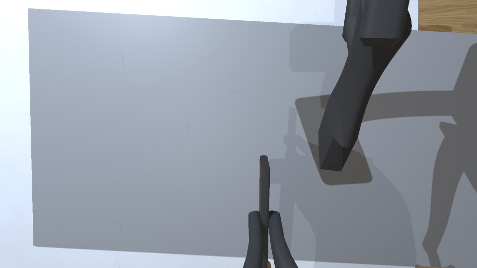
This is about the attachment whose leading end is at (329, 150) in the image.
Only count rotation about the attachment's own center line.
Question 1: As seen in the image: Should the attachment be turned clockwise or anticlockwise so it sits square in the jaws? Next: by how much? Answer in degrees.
Clockwise, 8°
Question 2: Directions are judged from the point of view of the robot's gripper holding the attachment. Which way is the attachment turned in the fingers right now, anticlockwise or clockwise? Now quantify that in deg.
Anticlockwise, 8°
